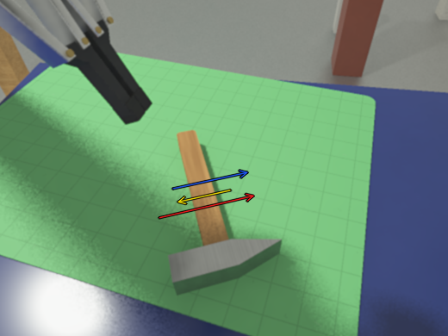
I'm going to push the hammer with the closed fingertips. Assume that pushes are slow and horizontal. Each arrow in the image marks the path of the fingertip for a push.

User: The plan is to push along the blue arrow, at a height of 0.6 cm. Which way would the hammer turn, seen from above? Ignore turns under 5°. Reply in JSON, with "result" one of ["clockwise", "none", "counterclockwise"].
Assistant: {"result": "clockwise"}
